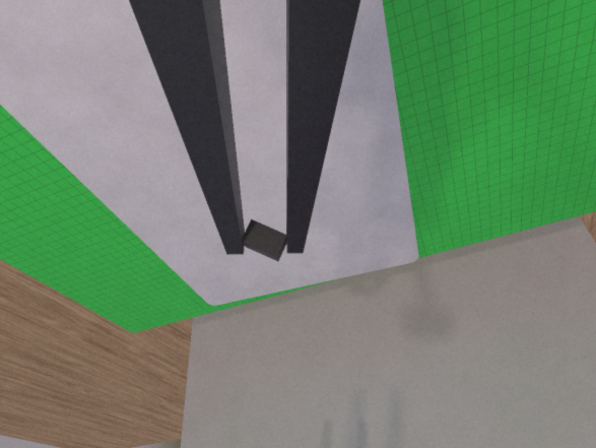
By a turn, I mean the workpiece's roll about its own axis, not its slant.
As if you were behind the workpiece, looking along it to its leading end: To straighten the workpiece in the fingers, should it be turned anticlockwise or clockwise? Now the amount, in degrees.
Anticlockwise, 25.2°

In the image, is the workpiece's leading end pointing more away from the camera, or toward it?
Away

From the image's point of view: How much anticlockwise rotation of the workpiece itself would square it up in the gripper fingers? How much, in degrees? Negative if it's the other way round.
25.2

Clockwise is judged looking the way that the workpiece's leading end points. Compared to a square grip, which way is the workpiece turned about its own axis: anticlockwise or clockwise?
Clockwise

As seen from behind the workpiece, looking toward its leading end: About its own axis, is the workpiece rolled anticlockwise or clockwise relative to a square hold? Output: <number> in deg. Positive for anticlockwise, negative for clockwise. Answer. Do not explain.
-25.2
